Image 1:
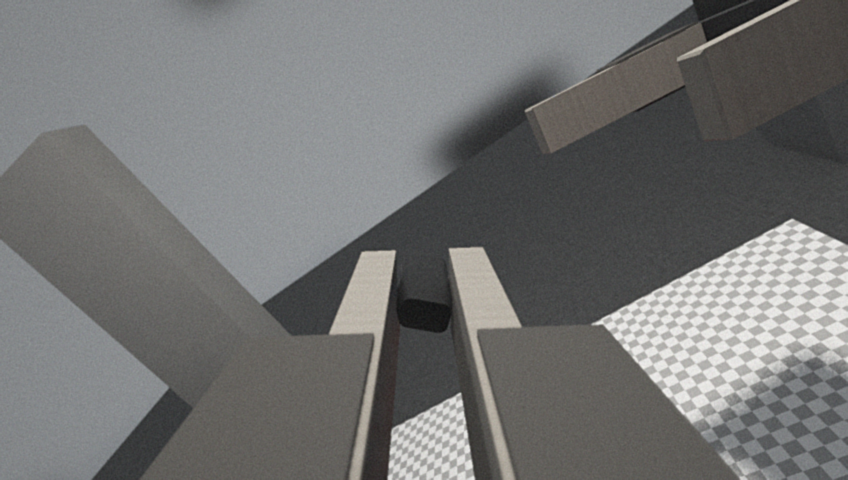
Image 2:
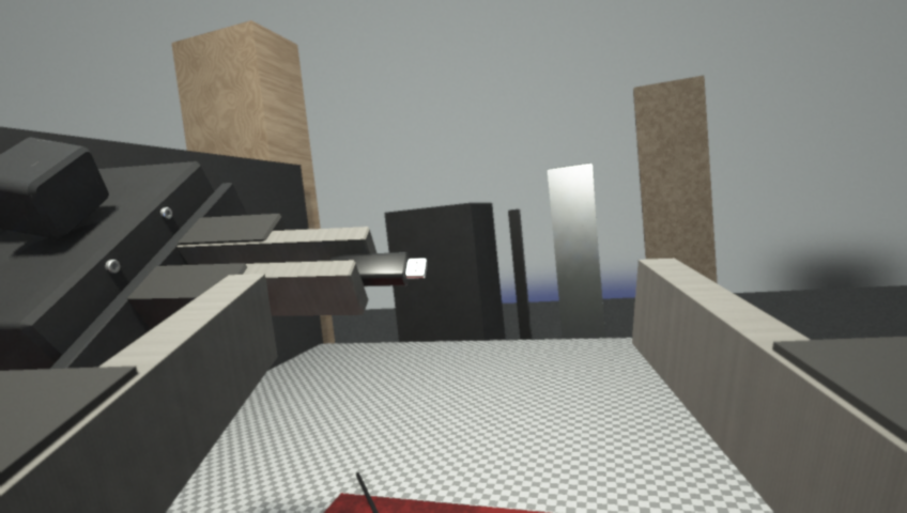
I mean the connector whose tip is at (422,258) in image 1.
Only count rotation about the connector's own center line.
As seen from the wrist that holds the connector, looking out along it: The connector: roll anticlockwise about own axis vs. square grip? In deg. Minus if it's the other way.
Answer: -13
